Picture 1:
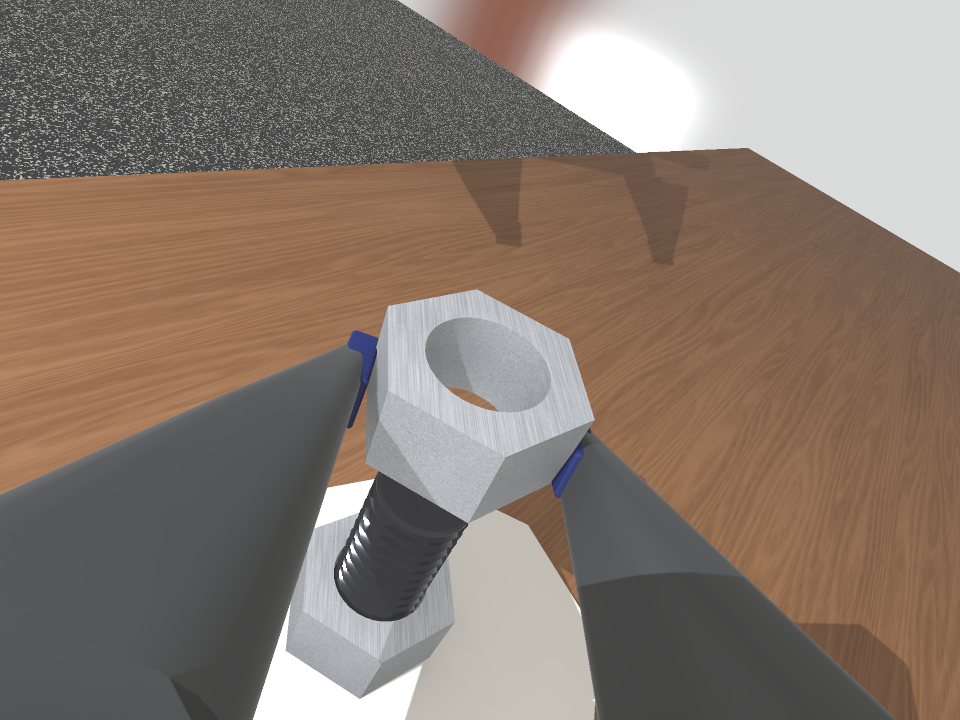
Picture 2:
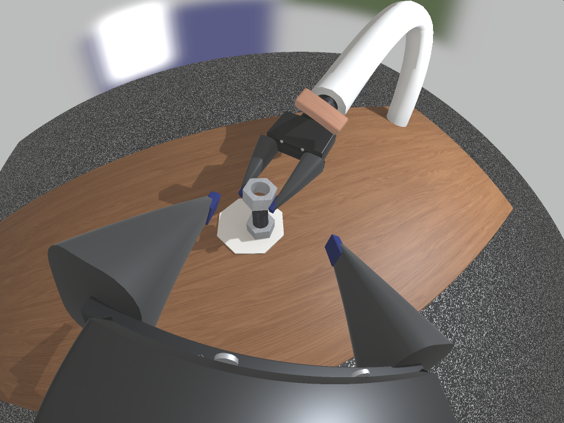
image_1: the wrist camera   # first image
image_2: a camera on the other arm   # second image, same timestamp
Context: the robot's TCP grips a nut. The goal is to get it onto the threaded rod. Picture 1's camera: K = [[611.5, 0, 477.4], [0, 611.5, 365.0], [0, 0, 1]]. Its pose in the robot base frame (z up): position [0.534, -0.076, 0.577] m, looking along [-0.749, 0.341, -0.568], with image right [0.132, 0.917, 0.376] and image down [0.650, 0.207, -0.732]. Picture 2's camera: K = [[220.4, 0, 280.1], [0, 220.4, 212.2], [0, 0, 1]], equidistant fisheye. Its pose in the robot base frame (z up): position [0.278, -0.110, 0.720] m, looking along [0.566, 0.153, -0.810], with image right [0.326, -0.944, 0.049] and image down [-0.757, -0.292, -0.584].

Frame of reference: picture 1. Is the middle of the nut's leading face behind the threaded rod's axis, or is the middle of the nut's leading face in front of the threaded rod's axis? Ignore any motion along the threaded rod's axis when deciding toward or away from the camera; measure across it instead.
Behind

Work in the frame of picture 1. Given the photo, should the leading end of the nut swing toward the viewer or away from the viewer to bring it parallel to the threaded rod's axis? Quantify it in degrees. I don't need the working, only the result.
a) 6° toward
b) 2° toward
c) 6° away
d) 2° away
a

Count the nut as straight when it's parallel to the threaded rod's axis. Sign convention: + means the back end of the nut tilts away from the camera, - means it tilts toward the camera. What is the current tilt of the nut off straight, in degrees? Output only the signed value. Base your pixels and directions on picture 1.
-6

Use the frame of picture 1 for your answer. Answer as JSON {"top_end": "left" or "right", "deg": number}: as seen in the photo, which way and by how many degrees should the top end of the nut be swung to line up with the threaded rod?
{"top_end": "right", "deg": 2}

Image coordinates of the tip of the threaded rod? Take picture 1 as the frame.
[427, 490]

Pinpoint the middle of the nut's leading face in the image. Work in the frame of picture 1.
[457, 430]

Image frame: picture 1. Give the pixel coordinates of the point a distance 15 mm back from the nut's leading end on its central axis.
[480, 381]

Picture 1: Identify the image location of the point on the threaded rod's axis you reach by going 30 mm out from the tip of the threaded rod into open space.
[477, 396]

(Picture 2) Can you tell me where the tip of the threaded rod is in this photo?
[259, 207]

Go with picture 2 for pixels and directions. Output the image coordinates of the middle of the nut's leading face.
[259, 199]

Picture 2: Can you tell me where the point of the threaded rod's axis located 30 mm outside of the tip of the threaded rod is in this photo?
[259, 193]

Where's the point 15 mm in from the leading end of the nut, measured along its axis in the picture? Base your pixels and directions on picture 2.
[259, 191]

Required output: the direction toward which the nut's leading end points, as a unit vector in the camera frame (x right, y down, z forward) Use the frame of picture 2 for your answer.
[-0.15, 0.61, 0.78]

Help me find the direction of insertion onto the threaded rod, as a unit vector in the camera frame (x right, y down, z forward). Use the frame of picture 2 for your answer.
[-0.05, 0.58, 0.81]

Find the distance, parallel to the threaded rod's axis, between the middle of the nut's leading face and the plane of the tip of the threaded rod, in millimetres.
19.1 mm

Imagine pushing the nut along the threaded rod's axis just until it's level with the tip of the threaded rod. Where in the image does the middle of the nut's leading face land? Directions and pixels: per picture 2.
[259, 207]

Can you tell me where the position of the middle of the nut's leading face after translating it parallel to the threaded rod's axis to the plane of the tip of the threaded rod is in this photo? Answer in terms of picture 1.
[427, 486]

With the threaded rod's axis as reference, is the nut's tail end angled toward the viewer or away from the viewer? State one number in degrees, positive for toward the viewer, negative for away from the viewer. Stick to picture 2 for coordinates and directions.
-2
